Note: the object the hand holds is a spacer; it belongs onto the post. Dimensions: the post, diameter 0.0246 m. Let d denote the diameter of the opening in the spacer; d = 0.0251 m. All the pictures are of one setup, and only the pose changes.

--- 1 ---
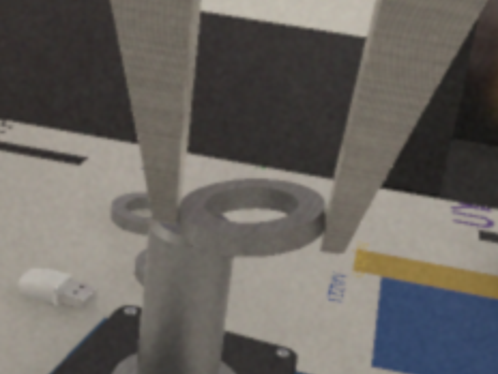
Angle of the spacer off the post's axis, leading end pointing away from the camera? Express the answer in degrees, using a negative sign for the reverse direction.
-0.7
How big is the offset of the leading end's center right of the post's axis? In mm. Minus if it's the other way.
16
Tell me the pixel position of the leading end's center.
(252, 226)
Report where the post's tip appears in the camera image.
(194, 221)
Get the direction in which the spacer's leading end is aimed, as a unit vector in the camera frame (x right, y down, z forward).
[0.03, 0.93, 0.36]

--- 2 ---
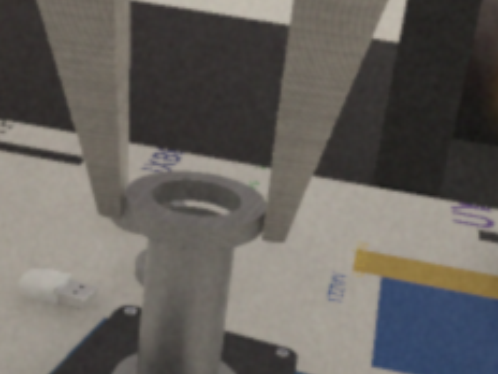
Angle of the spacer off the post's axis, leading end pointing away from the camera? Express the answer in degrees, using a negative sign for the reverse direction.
0.0
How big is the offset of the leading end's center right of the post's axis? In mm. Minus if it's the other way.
0
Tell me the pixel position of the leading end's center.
(194, 218)
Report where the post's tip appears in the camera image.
(194, 221)
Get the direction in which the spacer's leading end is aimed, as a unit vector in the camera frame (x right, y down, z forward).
[-0.12, 0.92, 0.37]

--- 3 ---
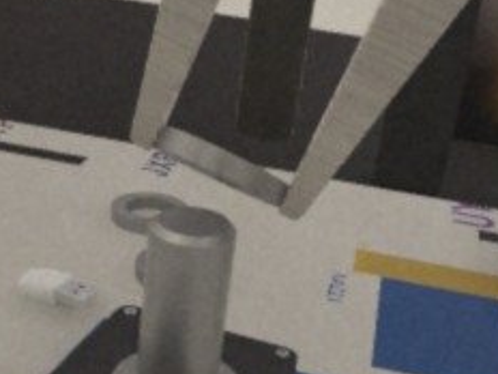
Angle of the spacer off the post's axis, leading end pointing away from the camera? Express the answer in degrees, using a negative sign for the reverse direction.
-23.4
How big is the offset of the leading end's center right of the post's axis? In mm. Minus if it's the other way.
5
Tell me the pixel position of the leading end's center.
(216, 177)
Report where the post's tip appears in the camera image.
(194, 221)
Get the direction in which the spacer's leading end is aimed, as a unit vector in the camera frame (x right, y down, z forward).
[-0.43, 0.90, -0.05]

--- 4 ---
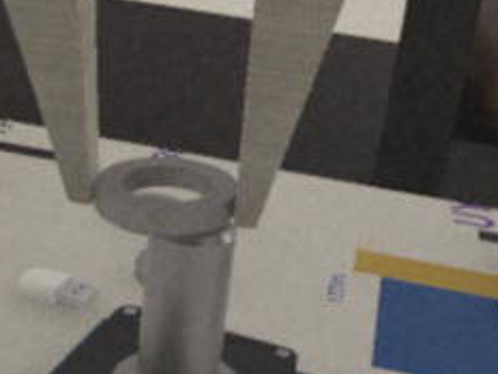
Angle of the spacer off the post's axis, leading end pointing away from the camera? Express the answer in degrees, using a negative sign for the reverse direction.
1.1
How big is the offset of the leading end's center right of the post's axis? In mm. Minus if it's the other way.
-8
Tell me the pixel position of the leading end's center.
(166, 204)
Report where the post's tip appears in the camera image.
(194, 221)
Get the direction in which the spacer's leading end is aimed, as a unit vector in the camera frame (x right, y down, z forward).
[-0.07, 0.92, 0.39]

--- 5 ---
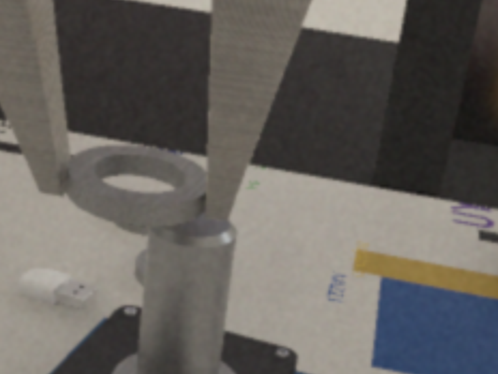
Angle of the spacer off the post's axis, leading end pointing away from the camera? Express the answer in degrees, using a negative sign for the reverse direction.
2.0
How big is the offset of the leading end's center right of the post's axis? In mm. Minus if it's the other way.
-16
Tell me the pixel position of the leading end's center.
(137, 194)
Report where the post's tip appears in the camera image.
(194, 221)
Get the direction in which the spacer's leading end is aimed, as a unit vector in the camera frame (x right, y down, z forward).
[-0.17, 0.90, 0.40]

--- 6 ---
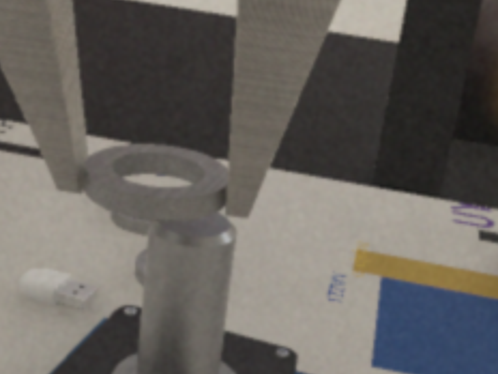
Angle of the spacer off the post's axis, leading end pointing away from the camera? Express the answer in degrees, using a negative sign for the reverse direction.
0.0
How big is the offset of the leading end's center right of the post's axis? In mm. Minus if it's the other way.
-11
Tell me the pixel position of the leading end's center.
(156, 191)
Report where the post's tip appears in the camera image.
(194, 221)
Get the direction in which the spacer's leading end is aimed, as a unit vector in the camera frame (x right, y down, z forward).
[-0.12, 0.92, 0.37]

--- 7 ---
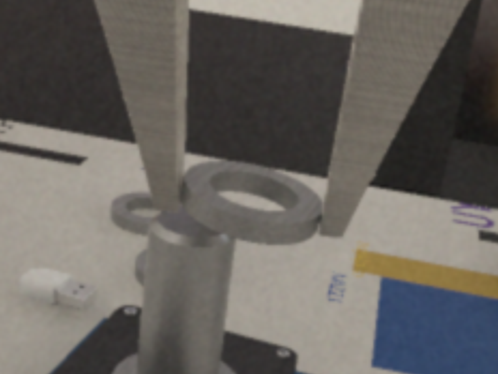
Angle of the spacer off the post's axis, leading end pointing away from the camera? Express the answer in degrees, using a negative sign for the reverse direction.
0.6
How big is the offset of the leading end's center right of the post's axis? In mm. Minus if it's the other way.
15
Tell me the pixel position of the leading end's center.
(249, 211)
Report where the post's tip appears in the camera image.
(194, 221)
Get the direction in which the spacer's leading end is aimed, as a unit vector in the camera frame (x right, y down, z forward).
[-0.22, 0.90, 0.37]

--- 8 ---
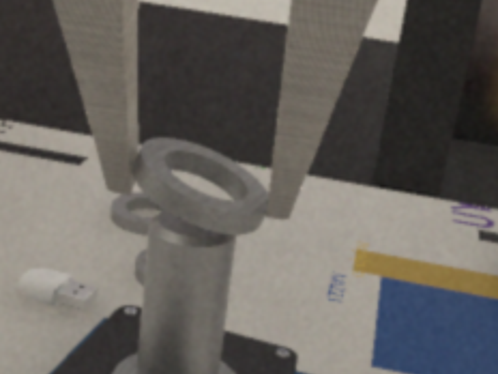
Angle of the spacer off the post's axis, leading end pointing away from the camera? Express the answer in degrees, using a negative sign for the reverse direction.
2.2
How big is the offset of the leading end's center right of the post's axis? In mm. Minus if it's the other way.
0
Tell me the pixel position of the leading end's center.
(197, 194)
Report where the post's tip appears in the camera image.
(194, 221)
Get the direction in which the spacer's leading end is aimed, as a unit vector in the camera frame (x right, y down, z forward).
[-0.42, 0.83, 0.37]
